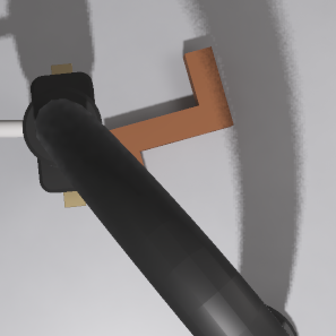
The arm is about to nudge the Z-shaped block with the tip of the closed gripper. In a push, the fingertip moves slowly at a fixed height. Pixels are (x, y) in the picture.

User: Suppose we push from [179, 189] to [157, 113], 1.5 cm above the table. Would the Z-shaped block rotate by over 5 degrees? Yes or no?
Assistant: Yes
